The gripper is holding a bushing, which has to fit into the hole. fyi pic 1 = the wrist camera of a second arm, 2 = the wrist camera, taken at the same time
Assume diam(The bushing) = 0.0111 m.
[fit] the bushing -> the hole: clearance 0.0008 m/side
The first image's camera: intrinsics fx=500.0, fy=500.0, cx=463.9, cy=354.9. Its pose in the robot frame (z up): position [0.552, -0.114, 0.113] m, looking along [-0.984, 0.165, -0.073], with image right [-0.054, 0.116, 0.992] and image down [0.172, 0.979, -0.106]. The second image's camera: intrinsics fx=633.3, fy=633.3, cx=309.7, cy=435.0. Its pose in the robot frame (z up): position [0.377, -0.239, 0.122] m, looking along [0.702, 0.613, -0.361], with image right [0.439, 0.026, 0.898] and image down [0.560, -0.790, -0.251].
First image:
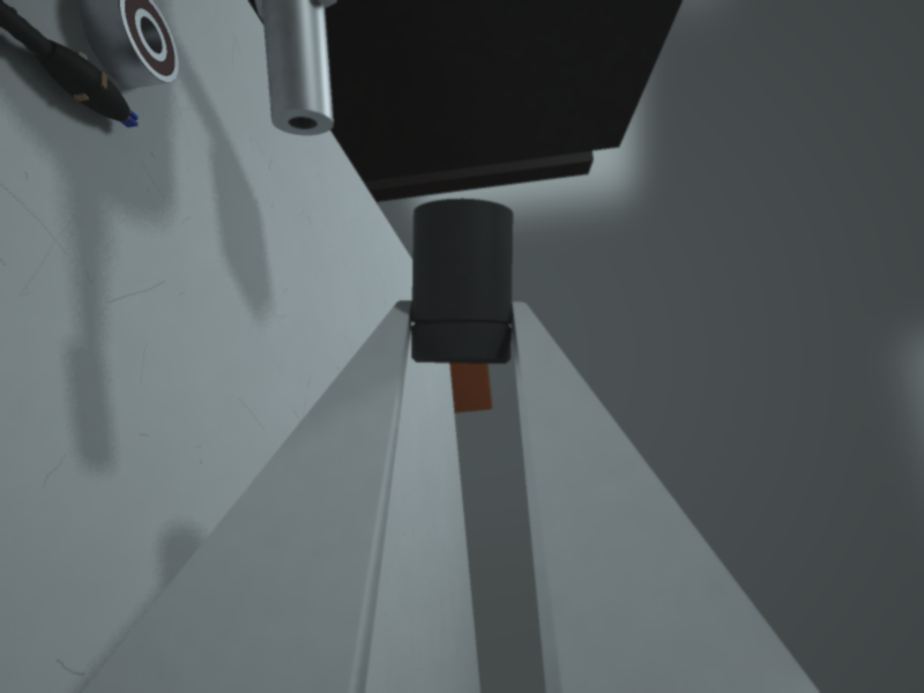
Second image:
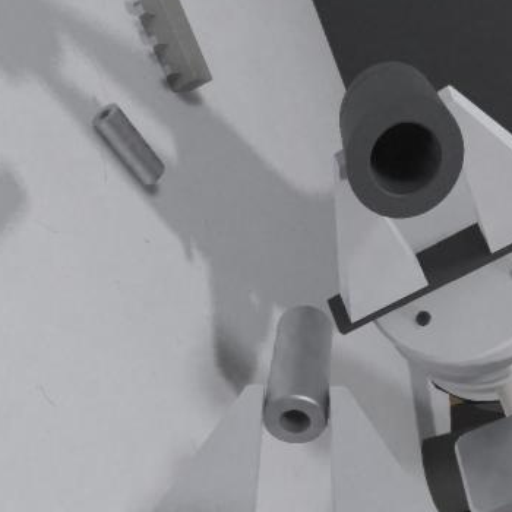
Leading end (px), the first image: (302, 123)
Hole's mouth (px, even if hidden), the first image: (463, 214)
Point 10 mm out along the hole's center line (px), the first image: (463, 168)
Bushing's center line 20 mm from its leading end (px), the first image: (294, 15)
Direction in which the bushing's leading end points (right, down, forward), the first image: [0.07, 1.00, 0.02]
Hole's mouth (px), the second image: (404, 160)
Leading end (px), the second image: (305, 329)
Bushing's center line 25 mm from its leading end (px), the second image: (295, 412)
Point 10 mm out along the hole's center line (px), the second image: (411, 178)
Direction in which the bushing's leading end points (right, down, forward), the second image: [0.06, -0.69, 0.72]
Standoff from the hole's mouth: 12 mm
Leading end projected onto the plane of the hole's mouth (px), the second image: (305, 300)
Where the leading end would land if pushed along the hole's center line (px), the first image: (301, 187)

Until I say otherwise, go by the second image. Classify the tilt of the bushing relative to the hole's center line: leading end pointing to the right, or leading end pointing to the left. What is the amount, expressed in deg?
Right, 4°

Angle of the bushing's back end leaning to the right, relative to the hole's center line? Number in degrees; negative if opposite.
-4

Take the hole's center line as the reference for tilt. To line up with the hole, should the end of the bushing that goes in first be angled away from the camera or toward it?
away

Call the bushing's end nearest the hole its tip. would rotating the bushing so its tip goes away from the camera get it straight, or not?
yes

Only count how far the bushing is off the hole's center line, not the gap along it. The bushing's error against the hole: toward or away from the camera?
Away

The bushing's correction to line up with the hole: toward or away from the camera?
Toward

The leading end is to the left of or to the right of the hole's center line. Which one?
Left

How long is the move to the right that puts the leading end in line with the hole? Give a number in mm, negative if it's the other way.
23
